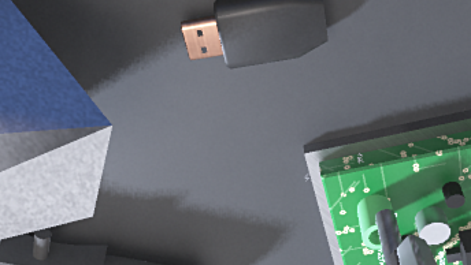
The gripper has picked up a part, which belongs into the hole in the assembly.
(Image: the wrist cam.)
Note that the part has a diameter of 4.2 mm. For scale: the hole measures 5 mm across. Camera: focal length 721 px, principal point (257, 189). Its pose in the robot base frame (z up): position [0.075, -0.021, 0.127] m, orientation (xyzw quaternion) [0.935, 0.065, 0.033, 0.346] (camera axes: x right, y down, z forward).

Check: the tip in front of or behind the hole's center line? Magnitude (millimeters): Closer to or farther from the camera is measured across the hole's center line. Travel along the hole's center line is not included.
6 mm in front
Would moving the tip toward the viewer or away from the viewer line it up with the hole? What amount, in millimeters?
6 mm away
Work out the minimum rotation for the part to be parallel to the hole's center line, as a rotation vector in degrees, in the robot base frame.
[-8, -4, 0]
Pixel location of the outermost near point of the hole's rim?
(378, 228)
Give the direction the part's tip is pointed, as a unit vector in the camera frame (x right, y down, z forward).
[-0.07, -0.75, 0.66]
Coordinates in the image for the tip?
(385, 215)
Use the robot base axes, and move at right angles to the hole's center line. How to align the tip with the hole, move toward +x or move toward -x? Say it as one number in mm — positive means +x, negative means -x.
1
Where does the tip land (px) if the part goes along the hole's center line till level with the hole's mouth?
(384, 214)
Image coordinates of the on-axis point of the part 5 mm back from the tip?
(389, 234)
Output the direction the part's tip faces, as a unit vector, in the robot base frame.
[-0.07, 0.13, -0.99]
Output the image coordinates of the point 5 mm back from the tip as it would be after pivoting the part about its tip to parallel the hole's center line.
(388, 232)
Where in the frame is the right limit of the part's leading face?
(395, 213)
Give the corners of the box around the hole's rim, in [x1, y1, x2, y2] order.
[368, 228, 392, 245]
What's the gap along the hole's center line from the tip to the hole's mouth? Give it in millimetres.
0 mm
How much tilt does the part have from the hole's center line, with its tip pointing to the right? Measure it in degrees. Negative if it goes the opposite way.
-1
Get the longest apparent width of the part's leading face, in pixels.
20
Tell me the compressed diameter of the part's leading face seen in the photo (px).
12
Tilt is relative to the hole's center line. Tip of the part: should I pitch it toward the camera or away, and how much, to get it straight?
Away, 9°
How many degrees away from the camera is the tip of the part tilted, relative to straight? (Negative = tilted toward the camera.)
-9°
